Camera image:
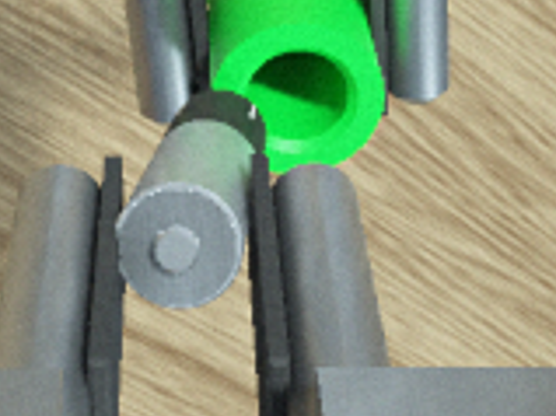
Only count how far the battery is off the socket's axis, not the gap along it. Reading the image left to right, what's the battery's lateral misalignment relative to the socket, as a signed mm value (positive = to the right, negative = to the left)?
-8.8 mm
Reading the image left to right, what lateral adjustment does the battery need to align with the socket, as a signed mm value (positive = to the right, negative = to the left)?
+8.8 mm
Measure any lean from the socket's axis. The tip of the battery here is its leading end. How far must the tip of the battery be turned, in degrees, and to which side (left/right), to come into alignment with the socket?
4 degrees, left
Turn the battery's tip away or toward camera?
toward
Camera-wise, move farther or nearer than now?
Nearer
